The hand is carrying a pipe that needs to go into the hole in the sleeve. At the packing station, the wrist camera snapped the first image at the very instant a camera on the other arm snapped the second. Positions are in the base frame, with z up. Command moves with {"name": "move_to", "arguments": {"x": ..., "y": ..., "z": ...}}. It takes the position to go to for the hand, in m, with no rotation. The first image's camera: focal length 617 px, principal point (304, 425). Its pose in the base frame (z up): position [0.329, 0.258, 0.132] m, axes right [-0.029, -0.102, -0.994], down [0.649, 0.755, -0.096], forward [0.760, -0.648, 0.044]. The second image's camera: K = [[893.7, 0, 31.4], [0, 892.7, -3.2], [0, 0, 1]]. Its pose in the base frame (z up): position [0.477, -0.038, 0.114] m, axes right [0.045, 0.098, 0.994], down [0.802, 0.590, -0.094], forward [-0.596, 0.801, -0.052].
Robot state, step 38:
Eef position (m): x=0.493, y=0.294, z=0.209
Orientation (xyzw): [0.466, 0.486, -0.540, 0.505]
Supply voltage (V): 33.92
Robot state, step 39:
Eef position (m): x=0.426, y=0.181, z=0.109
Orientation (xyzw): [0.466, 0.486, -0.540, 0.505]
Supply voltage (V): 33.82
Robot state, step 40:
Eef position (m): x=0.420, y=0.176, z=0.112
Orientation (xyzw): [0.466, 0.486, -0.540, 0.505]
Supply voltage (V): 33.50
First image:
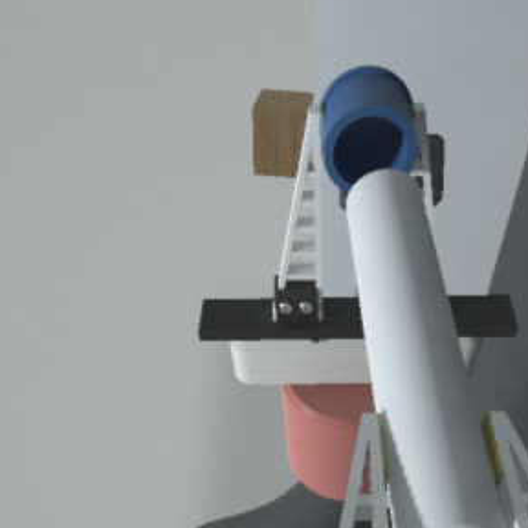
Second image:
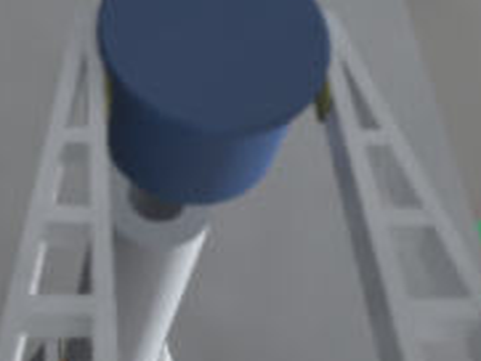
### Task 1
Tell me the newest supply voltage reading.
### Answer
33.50 V

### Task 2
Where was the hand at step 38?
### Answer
x=0.493, y=0.294, z=0.209

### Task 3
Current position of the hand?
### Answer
x=0.420, y=0.176, z=0.112
